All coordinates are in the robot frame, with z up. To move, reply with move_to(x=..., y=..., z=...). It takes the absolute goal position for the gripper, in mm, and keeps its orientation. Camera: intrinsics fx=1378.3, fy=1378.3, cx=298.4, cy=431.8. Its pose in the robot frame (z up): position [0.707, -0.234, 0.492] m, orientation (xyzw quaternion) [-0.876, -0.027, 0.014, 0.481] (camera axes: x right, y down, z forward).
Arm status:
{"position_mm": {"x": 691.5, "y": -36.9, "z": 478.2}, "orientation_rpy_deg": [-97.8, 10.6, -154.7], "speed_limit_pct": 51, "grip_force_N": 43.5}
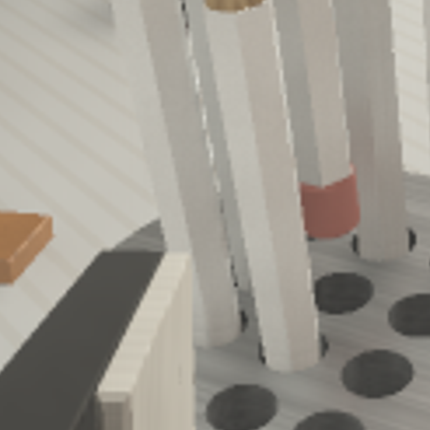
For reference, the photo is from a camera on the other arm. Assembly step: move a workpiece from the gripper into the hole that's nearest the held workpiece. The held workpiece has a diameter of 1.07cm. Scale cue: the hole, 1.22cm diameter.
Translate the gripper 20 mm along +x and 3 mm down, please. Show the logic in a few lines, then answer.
Now at {"x": 691.5, "y": -36.9, "z": 478.2}
Move by {"x": 20.0, "y": 0.0, "z": -3.0}
x: 691.5 + 20.0 = 711.5
y: -36.9 + 0.0 = -36.9
z: 478.2 - 3.0 = 475.2
So: move_to(x=711.5, y=-36.9, z=475.2)
